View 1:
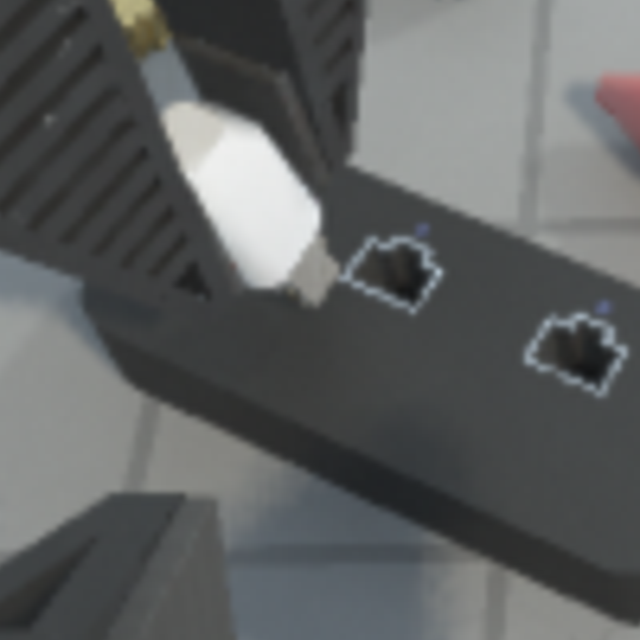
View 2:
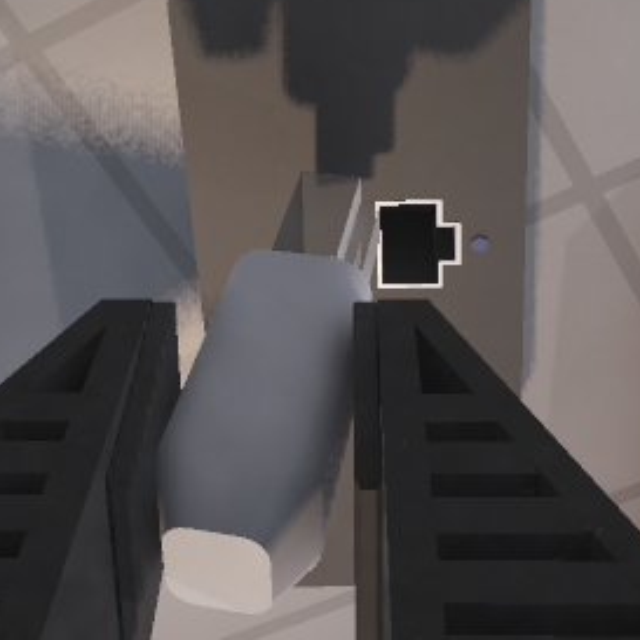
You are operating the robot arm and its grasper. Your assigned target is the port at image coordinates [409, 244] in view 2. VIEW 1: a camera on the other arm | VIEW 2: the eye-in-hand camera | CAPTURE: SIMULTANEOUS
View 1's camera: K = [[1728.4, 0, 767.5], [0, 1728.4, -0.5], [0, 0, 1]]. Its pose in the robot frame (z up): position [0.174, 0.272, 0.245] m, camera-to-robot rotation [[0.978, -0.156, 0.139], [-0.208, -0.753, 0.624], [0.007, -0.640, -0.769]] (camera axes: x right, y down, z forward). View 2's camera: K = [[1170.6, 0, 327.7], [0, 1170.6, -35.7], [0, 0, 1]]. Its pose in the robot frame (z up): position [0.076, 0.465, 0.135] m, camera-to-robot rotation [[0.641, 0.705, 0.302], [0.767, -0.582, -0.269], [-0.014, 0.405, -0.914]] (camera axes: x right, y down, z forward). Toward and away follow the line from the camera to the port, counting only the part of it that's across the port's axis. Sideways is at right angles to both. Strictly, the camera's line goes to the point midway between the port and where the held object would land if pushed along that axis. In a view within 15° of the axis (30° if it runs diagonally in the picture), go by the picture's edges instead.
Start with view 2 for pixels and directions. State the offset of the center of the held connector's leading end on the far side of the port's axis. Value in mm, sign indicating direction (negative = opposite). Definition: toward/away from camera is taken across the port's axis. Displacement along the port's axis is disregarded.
-10

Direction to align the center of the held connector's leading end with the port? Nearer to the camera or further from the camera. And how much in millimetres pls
10 mm further

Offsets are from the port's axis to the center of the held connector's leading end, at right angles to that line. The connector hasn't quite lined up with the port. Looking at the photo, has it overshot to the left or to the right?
It has overshot to the left.

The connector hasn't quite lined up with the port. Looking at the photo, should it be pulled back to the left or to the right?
It should be pulled back to the right.

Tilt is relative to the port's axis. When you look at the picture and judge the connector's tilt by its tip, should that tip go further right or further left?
The tip should go further left.
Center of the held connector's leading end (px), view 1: (295, 273)
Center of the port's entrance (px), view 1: (392, 274)
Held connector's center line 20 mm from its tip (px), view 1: (251, 220)
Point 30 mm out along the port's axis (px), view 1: (357, 161)
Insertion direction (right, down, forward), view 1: [-0.01, 0.64, 0.77]
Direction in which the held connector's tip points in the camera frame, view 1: [0.06, 0.50, 0.87]
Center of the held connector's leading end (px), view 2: (332, 215)
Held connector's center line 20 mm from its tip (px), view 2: (292, 339)
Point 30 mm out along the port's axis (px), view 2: (424, 436)
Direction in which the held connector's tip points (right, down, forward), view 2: [0.20, -0.41, 0.89]
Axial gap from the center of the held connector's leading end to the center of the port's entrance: 7 mm
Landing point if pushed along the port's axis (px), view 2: (332, 180)
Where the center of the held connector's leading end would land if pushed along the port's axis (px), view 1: (304, 297)

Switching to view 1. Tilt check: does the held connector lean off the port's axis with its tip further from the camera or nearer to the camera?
Further
